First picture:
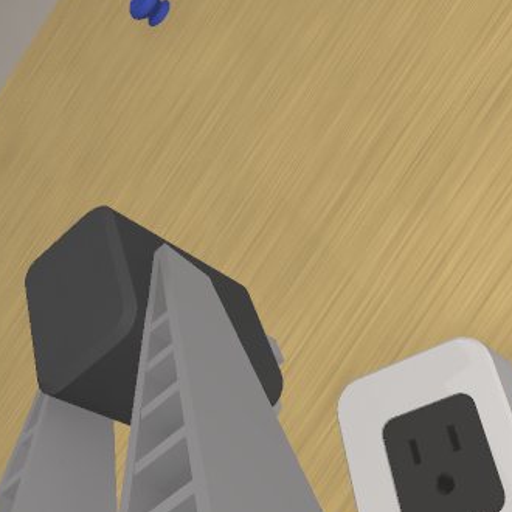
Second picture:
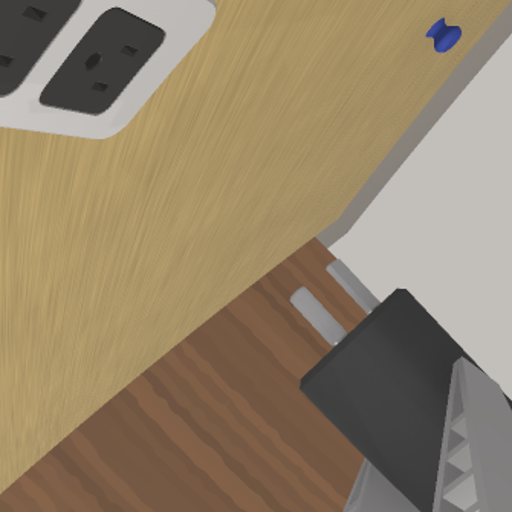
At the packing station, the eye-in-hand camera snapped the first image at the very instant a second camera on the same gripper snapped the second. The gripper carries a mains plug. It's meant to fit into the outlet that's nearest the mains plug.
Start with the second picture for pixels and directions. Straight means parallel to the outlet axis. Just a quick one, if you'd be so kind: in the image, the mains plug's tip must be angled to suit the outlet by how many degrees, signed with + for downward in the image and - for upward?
+2.0°
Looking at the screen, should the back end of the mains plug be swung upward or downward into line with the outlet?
upward
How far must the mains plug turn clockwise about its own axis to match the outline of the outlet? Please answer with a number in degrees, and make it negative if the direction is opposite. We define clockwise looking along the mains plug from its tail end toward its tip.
13.3
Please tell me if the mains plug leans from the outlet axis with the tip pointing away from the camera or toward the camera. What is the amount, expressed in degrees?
toward, 0.6°
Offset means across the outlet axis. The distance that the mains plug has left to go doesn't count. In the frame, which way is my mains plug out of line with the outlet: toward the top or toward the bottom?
bottom
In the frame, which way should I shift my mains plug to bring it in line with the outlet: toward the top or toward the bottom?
top
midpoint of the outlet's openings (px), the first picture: x=438, y=462
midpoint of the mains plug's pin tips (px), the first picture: x=265, y=386
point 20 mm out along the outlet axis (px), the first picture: x=401, y=446
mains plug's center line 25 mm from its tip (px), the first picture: x=194, y=351
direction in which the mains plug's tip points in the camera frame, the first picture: [0.68, 0.46, 0.57]
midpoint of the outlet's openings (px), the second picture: x=105, y=65
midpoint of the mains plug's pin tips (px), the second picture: x=306, y=285
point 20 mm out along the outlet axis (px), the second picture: x=149, y=114
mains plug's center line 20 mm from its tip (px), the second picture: x=364, y=347
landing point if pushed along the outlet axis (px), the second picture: x=102, y=67
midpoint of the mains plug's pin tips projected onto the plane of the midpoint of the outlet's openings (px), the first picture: x=441, y=463
